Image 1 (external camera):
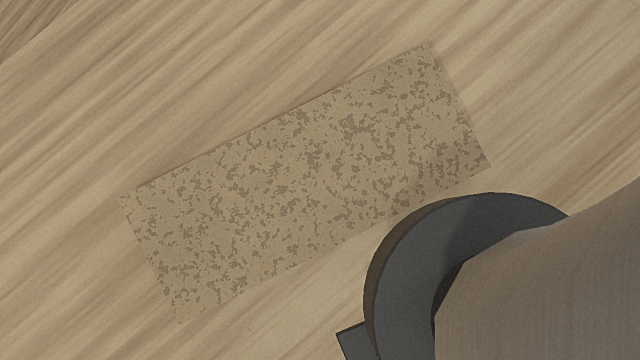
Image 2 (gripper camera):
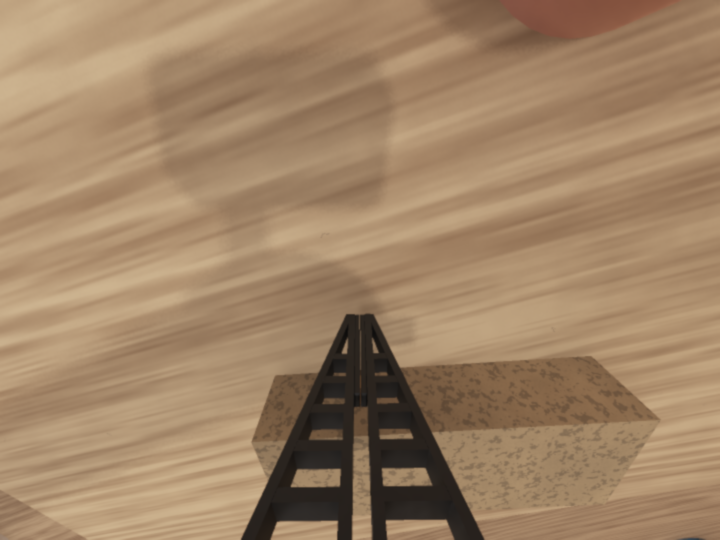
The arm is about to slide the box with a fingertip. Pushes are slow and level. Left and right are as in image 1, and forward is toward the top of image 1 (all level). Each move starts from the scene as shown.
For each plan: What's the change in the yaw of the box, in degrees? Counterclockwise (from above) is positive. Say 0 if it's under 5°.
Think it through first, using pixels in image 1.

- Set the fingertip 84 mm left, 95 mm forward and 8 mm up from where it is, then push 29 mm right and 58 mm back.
Center of mass: [304, 184]
Path: [251, 77] to [313, 201]
The line of the push goes through the center of mass.
That leaves almost no lever to turn it.
Answer: 0

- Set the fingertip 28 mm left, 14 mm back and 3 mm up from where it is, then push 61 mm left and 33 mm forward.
Center of mass: [304, 184]
Path: [370, 310] to [240, 239]
Looking along the push, its line passes 37 mm left of the center of mass.
Pushing on the left turns it clockwise.
Answer: -18

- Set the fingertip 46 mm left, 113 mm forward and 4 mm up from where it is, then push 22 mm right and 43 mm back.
Center of mass: [304, 184]
Path: [332, 41] to [378, 132]
Looking along the push, its line passes 42 mm left of the center of mass.
Pushing on the left turns it clockwise.
Answer: -16
